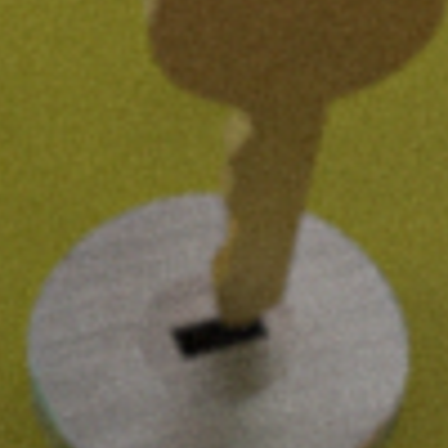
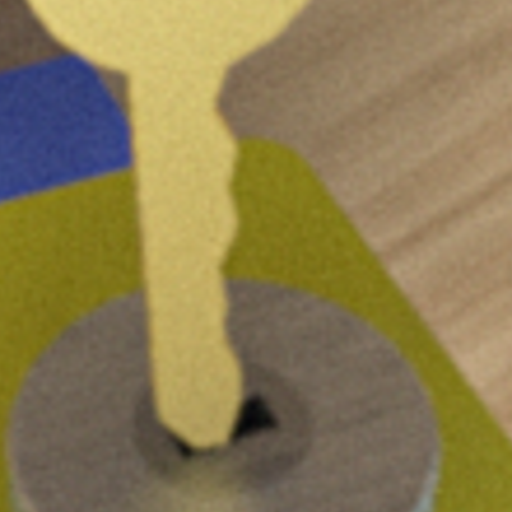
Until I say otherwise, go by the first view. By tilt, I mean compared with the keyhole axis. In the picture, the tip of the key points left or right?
left
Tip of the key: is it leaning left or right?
Left.
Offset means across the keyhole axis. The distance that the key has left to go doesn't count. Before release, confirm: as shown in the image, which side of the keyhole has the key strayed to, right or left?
Right
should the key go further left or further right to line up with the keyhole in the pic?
further left
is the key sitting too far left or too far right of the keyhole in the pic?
too far right
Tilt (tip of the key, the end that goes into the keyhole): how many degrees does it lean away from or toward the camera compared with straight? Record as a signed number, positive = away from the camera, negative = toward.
8°
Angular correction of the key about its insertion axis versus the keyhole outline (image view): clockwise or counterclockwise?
counterclockwise
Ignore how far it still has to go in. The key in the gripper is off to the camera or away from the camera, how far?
Away from the camera, 2 mm.
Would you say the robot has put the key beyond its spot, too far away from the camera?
Yes
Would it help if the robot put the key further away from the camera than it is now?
No
